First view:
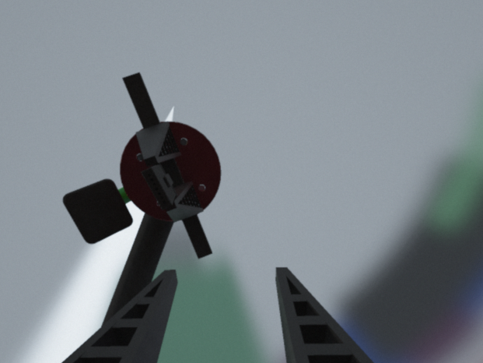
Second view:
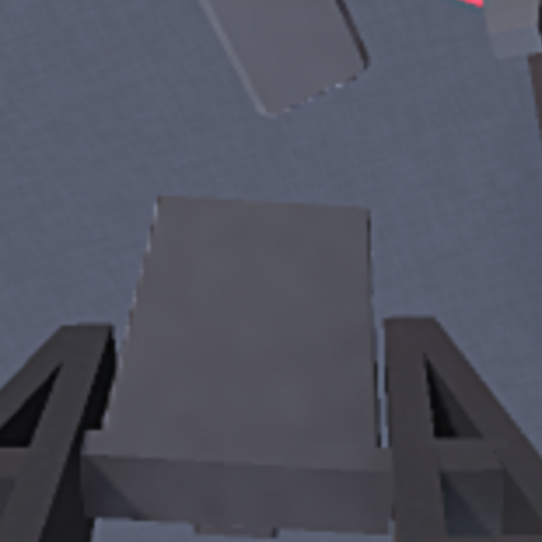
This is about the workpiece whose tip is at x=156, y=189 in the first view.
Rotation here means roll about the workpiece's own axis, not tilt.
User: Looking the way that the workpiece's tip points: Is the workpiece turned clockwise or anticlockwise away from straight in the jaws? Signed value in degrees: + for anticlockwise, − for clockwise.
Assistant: -5.7
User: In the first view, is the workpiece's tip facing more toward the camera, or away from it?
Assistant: toward
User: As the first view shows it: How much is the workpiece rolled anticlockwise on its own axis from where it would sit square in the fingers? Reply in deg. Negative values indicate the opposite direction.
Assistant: +5.7
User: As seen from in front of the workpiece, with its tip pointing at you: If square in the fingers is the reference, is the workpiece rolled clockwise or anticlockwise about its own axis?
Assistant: anticlockwise
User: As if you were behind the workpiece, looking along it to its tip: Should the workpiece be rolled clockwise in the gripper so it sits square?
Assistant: no
